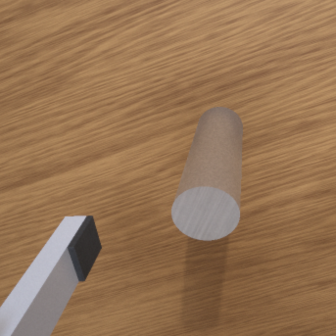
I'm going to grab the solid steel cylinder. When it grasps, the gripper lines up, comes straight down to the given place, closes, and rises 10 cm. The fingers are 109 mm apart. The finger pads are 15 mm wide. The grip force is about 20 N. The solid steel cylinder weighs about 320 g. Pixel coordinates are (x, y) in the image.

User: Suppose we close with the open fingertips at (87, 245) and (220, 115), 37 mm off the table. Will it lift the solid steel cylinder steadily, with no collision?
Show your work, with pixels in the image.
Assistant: Way in: clear.
The fingers overlap it by 40 mm from their tips.
They only catch its edge, so the first finger pushes it aside.
Answer: No
